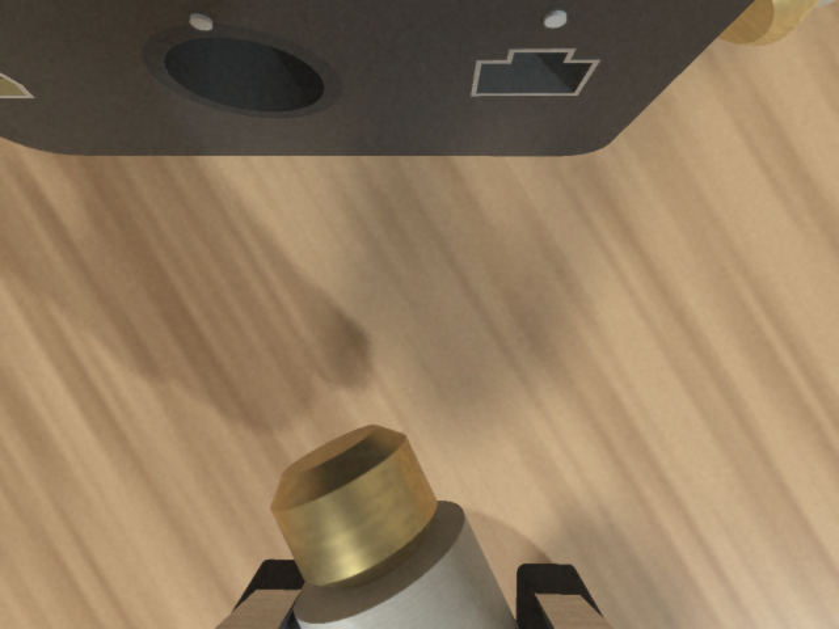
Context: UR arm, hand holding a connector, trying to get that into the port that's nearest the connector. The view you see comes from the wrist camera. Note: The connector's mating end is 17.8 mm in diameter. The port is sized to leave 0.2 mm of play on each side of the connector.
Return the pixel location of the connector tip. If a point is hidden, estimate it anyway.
(330, 448)
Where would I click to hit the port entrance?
(248, 80)
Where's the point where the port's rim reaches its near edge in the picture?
(241, 39)
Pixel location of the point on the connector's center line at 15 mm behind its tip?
(383, 560)
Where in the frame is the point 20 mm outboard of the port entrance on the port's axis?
(247, 244)
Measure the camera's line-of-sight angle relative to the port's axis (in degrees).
65.6
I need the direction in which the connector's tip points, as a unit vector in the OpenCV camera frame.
[-0.43, -0.90, 0.00]
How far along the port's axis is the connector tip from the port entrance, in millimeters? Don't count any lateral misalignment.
44.7 mm
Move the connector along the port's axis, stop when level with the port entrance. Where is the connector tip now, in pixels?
(334, 76)
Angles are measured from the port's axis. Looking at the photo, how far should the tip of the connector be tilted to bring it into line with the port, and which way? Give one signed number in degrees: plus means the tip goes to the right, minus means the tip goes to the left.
25.0°
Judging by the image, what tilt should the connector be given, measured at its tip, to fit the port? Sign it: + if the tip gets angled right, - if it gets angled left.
25.0°
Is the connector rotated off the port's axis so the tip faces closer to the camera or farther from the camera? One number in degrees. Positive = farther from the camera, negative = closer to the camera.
8.1
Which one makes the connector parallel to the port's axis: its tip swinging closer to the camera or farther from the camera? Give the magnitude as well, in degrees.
8.1 deg closer
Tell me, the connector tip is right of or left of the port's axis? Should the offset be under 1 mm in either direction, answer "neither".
right
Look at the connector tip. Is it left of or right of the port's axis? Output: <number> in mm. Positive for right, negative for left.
10.0
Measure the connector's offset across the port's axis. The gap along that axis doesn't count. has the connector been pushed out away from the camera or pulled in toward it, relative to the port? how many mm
pulled in toward the camera, 4.0 mm
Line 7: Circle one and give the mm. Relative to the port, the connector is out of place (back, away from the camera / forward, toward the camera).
Forward, toward the camera, 4.0 mm
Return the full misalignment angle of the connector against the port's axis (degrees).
26.2
